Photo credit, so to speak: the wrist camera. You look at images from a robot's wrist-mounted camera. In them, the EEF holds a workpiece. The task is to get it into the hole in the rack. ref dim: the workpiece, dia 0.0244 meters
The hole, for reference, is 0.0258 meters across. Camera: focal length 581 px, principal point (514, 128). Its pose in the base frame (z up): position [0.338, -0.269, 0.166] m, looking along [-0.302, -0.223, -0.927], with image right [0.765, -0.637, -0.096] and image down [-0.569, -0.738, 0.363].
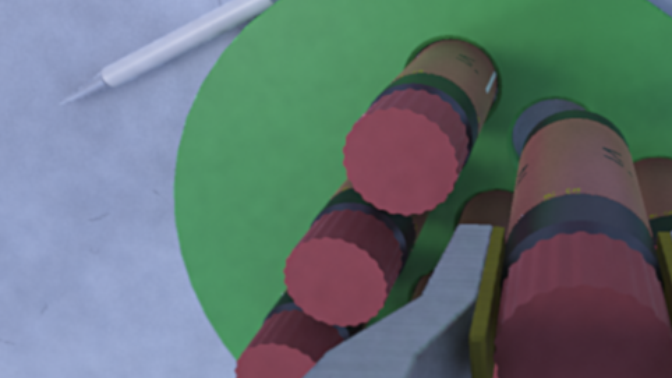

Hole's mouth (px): (555, 143)
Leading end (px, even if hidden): (574, 157)
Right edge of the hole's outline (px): (600, 145)
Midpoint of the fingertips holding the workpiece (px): (579, 261)
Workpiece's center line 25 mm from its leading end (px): (577, 211)
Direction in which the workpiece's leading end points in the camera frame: [0.08, -0.36, 0.93]
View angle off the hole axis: 23°
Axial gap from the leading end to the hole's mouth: 32.3 mm
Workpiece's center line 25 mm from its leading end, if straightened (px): (574, 211)
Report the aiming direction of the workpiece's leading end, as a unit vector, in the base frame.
[-0.01, 0.01, -1.00]
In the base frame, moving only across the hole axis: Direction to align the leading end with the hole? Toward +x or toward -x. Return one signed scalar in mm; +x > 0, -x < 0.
-10.5
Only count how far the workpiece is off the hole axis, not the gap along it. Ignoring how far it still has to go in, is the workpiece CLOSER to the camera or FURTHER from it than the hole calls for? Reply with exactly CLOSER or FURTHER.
CLOSER
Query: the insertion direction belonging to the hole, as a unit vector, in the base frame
[0.00, 0.00, -1.00]
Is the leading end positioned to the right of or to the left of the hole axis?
Right
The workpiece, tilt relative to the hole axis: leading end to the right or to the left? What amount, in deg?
1° left
